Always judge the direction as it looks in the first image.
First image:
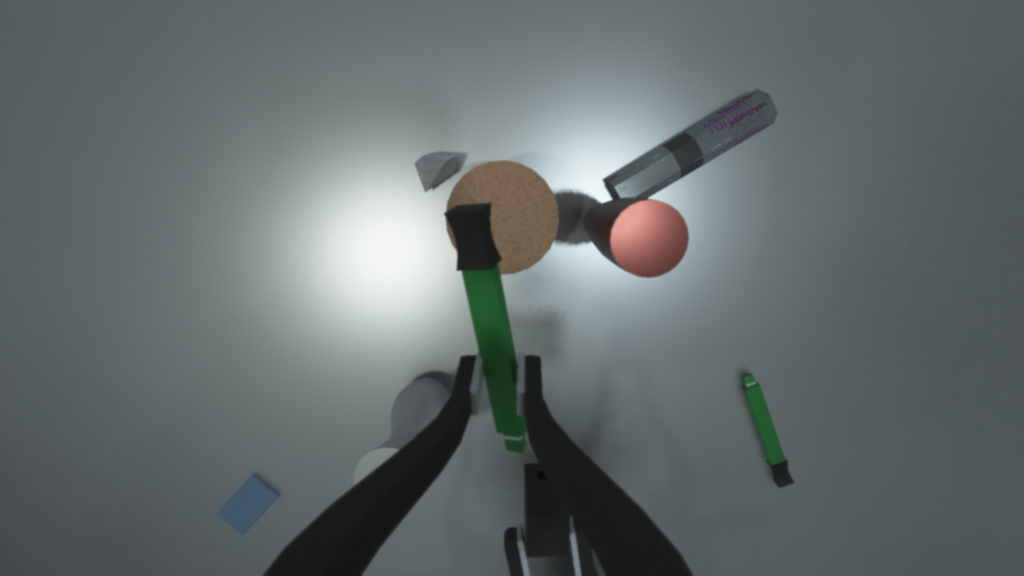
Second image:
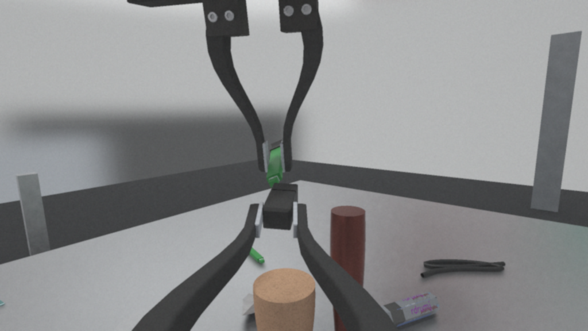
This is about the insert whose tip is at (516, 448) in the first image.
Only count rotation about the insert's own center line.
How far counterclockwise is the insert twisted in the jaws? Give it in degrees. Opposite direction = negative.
-20.3

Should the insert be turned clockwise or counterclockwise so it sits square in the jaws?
counterclockwise
